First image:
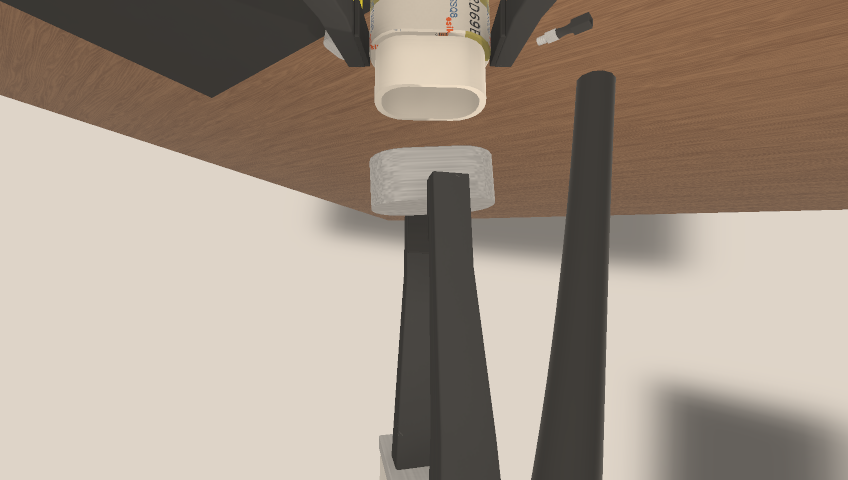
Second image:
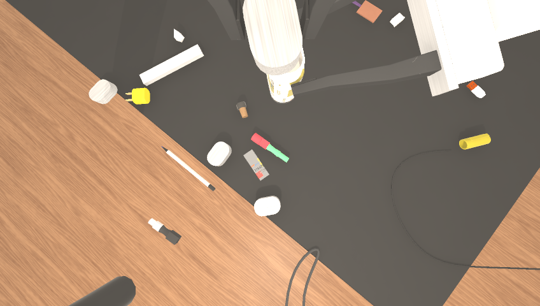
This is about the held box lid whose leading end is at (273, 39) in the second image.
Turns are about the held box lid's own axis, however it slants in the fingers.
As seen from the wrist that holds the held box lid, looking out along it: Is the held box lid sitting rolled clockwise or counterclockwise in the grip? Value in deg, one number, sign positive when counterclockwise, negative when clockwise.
11
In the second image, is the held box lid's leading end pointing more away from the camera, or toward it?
Away
